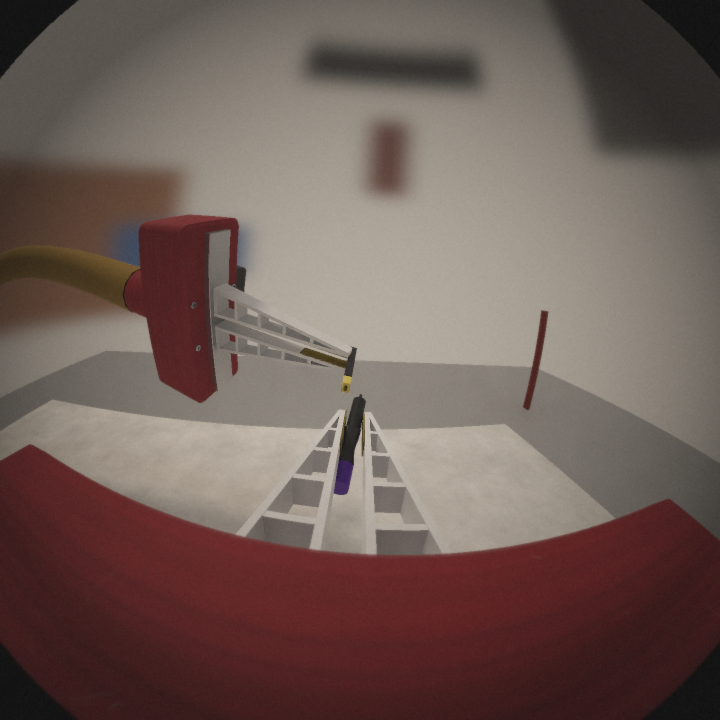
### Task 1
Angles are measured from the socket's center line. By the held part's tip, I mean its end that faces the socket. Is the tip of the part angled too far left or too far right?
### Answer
Too far right
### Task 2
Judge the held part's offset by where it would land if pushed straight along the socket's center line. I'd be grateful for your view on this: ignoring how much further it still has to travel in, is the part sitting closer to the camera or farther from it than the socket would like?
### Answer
farther
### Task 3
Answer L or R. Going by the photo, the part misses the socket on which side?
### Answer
R
